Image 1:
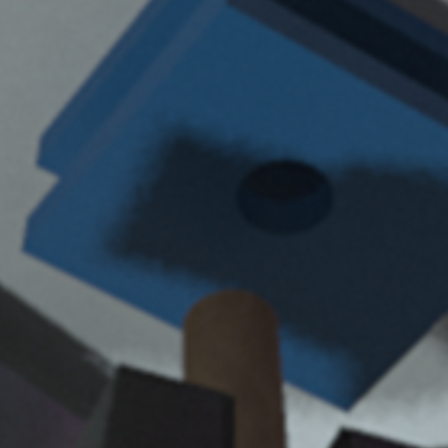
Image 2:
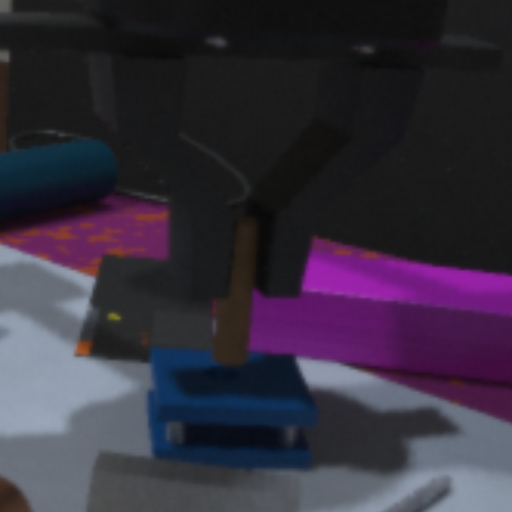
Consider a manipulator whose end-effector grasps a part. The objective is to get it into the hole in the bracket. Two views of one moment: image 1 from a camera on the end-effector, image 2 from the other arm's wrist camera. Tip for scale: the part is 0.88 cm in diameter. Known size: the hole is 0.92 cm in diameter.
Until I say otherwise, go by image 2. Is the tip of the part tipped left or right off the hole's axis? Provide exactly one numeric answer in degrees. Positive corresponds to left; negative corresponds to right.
-2
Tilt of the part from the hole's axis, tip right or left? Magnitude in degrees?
2 deg right
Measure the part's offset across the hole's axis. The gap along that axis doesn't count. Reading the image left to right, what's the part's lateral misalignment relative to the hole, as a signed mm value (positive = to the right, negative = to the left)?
+1.7 mm
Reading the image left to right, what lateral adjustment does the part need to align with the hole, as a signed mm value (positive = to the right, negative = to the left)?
-1.7 mm
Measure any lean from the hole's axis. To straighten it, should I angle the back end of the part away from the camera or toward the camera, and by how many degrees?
Toward the camera, 4 degrees
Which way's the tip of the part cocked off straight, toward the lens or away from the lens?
Toward
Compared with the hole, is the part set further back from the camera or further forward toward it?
Further forward
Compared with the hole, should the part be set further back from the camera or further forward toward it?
Further back
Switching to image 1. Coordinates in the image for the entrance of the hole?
(285, 197)
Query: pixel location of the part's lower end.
(230, 324)
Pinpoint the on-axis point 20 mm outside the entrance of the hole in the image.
(294, 371)
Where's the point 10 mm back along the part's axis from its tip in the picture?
(233, 410)
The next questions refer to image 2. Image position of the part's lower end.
(229, 360)
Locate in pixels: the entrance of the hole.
(221, 373)
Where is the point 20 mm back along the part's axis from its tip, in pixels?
(236, 280)
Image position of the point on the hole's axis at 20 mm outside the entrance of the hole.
(229, 299)
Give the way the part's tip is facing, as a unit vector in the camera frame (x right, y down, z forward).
[-0.03, 0.98, 0.22]
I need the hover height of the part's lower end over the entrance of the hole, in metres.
0.0076
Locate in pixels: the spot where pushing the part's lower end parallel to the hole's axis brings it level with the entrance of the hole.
(226, 389)
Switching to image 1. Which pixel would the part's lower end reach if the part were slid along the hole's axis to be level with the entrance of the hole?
(229, 261)
